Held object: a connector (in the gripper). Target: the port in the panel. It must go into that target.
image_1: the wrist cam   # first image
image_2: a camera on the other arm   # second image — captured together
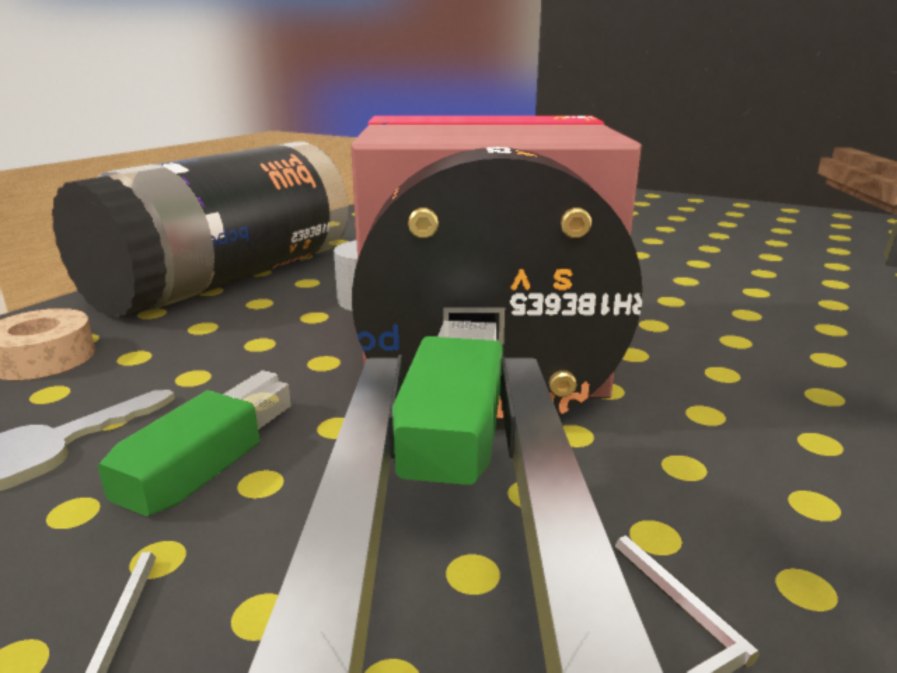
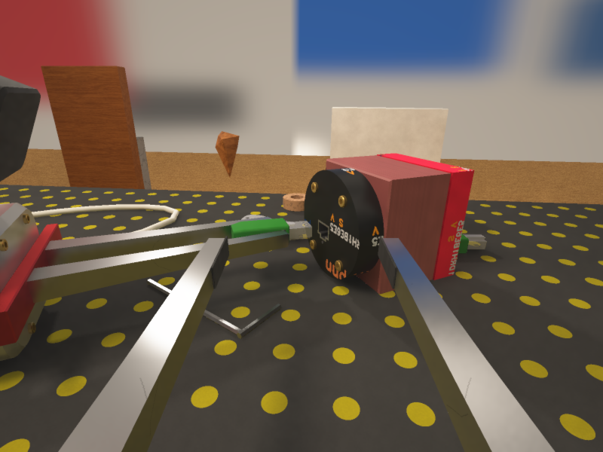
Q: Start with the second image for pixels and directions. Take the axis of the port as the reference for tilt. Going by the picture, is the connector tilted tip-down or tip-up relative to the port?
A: tip-down
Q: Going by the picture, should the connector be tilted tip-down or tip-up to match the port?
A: tip-up
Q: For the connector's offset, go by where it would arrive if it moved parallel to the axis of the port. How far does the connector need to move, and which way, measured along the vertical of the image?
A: 2 mm toward the bottom
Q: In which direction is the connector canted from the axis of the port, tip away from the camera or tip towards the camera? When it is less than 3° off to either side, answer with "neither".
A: Towards
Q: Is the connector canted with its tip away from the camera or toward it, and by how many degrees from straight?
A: Tip toward the camera, 7°
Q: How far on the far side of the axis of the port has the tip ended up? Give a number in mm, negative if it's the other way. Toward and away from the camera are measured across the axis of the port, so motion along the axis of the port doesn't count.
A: 0
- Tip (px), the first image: [470, 335]
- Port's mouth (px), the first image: [474, 326]
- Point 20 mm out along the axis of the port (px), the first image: [477, 364]
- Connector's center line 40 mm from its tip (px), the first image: [443, 429]
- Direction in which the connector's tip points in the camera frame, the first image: [0.15, -0.40, 0.91]
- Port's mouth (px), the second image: [323, 229]
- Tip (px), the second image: [309, 228]
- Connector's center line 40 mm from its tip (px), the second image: [245, 234]
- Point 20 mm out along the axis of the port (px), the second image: [294, 234]
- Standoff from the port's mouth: 9 mm
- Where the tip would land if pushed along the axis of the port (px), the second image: [322, 226]
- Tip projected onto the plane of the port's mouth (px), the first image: [468, 319]
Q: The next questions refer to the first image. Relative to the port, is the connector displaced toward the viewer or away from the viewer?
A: Toward the viewer
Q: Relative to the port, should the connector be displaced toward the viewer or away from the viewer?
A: Away from the viewer
